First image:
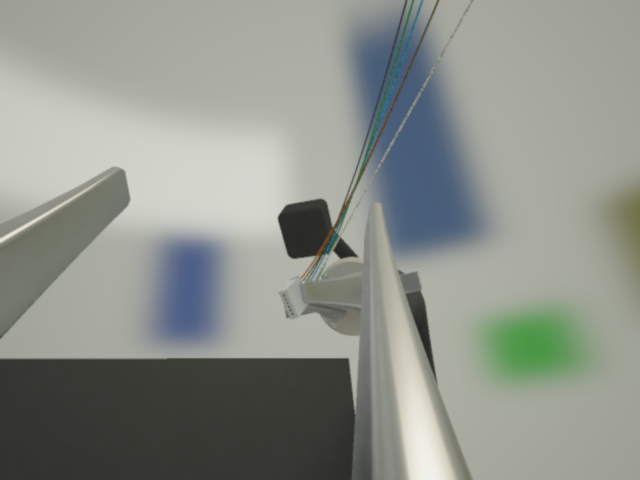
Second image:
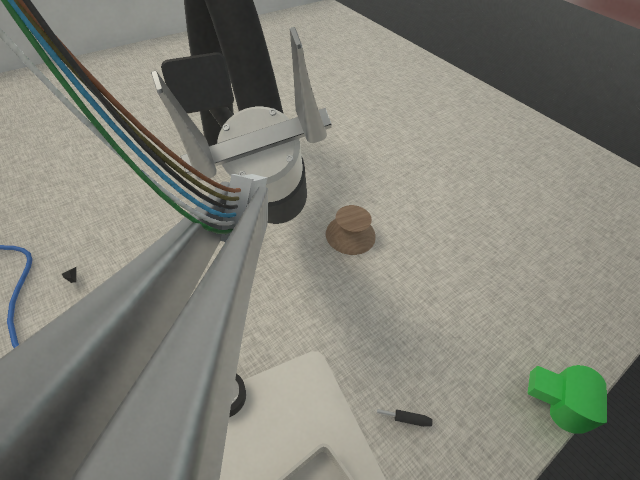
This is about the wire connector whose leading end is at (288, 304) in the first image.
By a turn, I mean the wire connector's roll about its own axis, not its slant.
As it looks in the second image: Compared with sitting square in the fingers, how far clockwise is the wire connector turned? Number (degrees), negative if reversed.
+6
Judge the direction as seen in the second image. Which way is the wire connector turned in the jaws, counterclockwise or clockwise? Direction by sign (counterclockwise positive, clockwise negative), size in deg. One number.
-6
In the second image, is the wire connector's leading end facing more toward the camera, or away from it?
Away
